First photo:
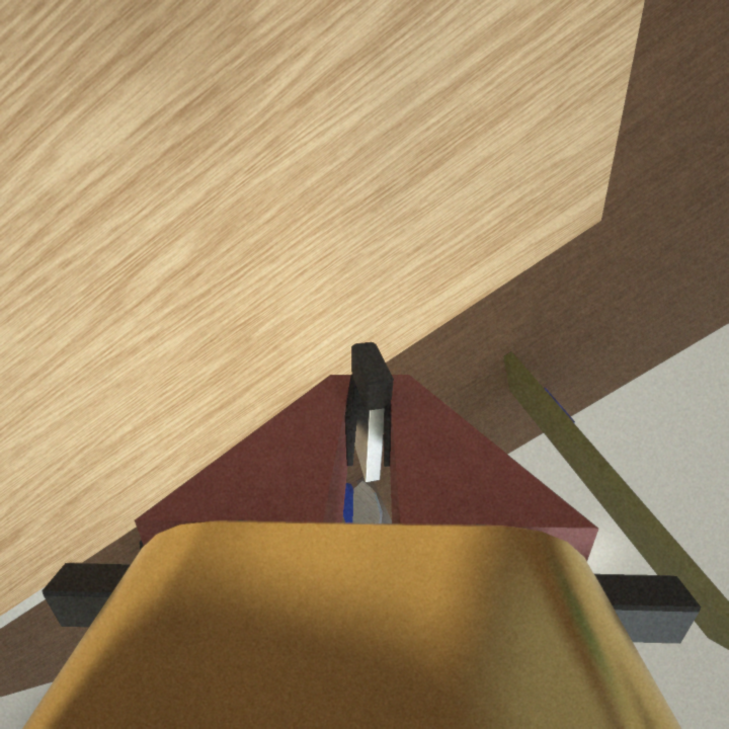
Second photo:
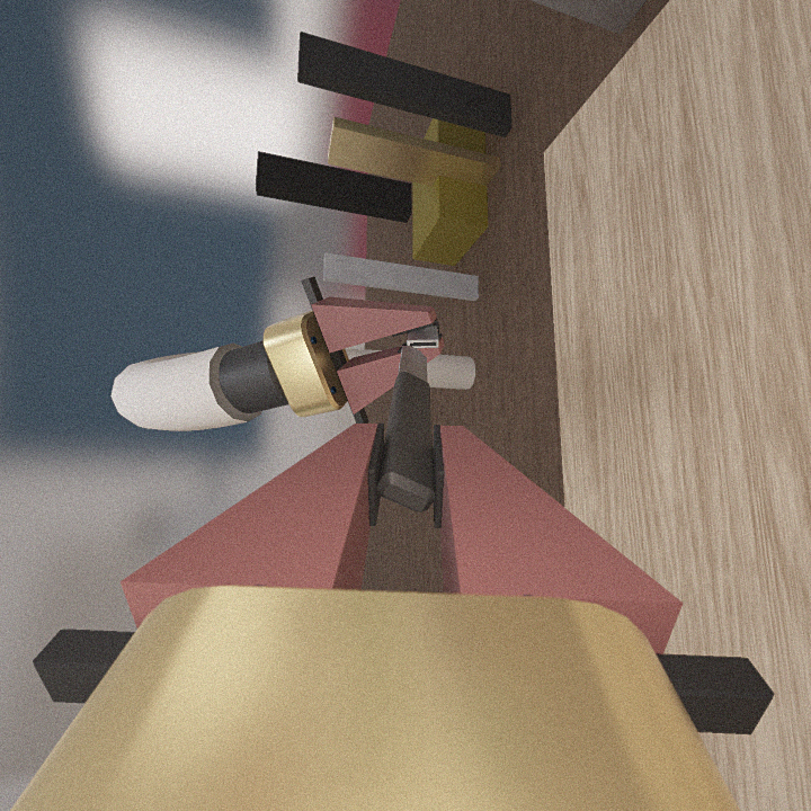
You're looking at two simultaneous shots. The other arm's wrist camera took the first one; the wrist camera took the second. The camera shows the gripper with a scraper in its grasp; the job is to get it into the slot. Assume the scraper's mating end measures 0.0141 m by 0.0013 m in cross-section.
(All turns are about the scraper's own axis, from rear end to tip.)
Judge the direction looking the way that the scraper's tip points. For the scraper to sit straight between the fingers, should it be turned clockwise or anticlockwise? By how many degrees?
anticlockwise, 26°
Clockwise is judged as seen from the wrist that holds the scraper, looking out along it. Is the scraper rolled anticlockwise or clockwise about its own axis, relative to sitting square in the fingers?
clockwise
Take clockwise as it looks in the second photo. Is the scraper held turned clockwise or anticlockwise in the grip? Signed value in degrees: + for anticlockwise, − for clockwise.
-26
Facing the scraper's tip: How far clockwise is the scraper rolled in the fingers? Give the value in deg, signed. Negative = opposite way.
-26
